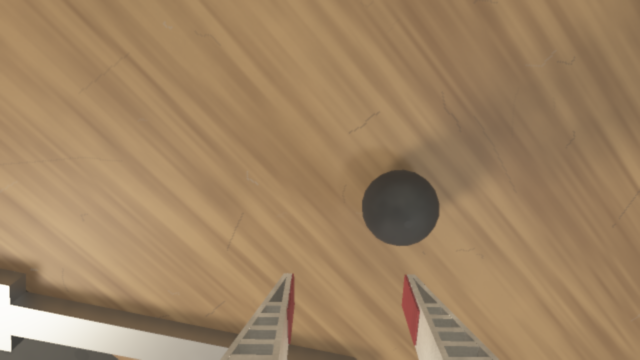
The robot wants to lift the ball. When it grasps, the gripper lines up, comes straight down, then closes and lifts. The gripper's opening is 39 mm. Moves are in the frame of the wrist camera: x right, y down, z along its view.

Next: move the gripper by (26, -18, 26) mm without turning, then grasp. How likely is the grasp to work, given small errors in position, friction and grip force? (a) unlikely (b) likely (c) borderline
c

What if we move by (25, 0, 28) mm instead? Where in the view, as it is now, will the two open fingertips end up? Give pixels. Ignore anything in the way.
(357, 270) and (447, 271)

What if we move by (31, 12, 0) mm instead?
(381, 322) and (489, 323)

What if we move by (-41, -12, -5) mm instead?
(175, 258) and (287, 260)

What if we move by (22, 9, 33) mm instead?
(348, 288) and (435, 289)
